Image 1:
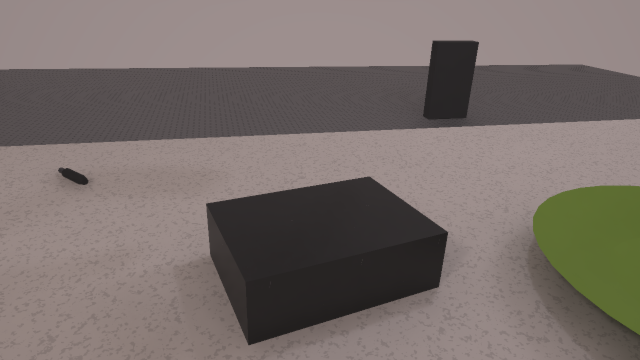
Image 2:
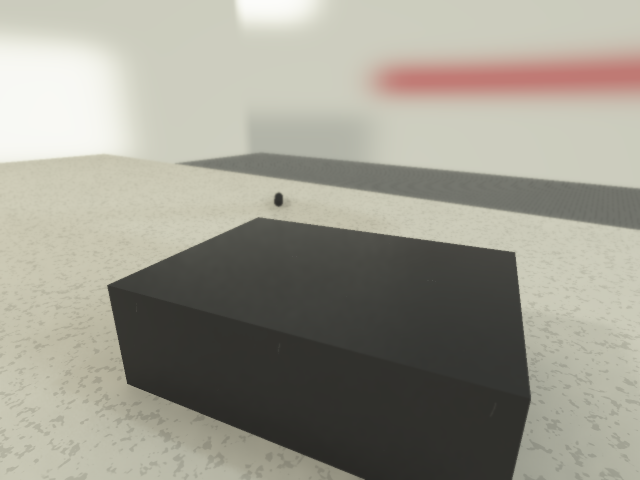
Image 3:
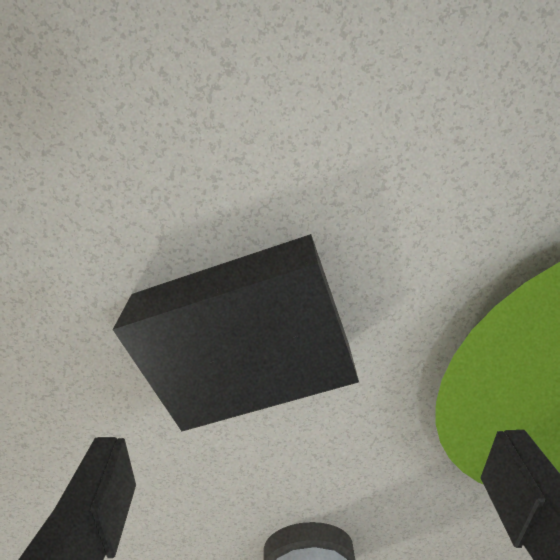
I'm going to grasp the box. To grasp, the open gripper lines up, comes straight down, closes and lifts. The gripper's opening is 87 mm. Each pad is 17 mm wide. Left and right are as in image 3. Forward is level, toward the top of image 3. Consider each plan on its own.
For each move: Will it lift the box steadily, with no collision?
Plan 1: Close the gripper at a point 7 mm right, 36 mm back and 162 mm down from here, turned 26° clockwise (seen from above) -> No.
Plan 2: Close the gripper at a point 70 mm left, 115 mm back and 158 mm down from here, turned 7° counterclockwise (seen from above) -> No.
